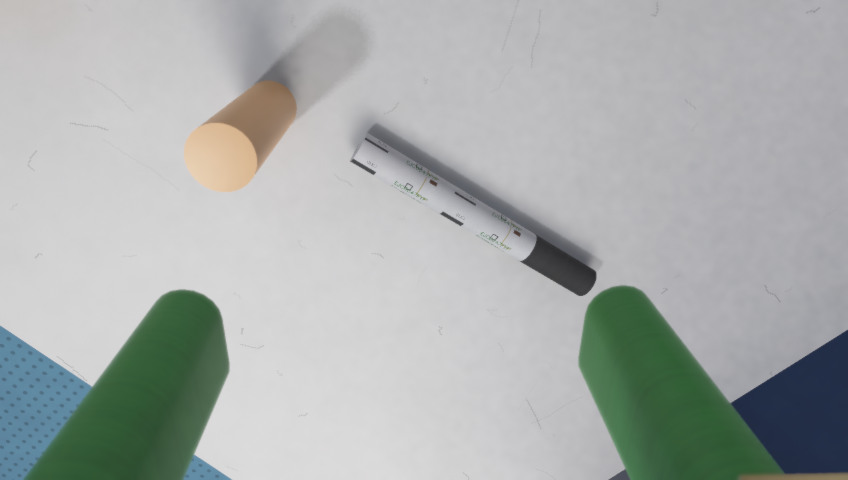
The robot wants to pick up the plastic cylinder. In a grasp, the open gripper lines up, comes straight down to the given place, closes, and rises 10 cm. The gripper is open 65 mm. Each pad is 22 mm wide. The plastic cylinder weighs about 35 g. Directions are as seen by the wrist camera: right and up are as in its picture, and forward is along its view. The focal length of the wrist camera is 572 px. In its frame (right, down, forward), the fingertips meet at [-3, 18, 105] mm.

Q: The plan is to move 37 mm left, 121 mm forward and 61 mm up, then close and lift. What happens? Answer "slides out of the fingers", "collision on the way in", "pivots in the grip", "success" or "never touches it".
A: collision on the way in

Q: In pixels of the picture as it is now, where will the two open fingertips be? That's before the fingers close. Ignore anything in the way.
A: [237, 130] and [403, 130]
